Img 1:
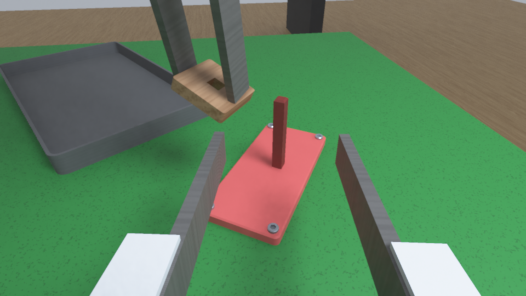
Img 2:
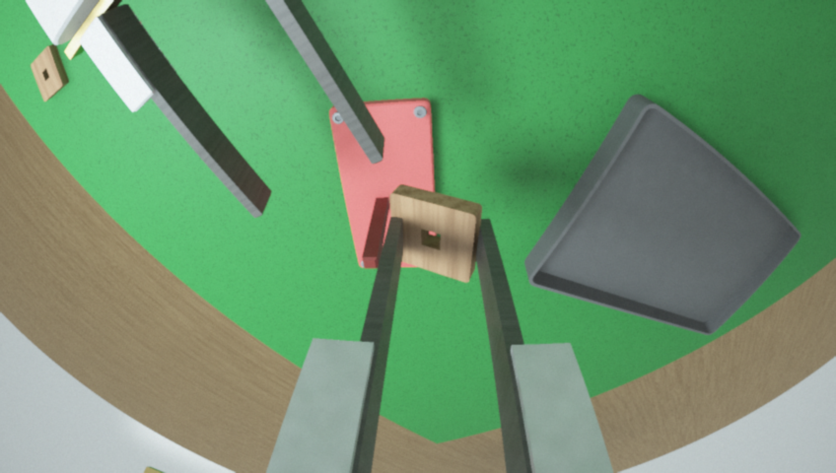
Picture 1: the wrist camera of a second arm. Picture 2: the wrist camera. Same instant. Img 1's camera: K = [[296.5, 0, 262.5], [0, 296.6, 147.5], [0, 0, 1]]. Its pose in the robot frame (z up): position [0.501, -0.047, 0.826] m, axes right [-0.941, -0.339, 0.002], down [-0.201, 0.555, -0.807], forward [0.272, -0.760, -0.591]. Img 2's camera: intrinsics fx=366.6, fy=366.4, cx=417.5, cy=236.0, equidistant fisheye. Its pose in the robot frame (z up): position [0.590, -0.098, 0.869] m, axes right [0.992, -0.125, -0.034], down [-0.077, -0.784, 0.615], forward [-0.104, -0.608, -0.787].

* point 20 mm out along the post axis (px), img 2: (364, 294)
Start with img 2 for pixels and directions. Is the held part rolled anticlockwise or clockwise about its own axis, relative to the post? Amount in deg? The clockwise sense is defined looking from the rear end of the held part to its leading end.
clockwise, 3.2°
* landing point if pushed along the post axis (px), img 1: (214, 106)
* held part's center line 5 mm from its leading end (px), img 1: (215, 87)
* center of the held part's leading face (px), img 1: (212, 94)
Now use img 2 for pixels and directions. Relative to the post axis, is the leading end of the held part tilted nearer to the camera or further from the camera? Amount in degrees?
nearer, 5.0°
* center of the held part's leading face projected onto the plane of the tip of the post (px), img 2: (438, 217)
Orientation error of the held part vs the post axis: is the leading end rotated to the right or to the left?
right
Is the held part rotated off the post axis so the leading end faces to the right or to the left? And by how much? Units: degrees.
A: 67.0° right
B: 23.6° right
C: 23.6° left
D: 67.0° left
B
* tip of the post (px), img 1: (281, 98)
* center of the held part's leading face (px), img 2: (438, 228)
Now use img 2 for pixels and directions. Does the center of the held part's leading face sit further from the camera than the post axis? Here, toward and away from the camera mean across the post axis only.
no
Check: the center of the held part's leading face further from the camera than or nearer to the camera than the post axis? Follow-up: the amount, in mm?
nearer, 31.7 mm
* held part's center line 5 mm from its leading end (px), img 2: (433, 235)
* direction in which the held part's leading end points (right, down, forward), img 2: [0.44, -0.58, 0.69]
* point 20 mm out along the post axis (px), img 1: (282, 67)
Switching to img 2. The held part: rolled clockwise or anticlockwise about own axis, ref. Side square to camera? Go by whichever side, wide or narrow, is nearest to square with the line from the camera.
anticlockwise
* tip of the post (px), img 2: (370, 264)
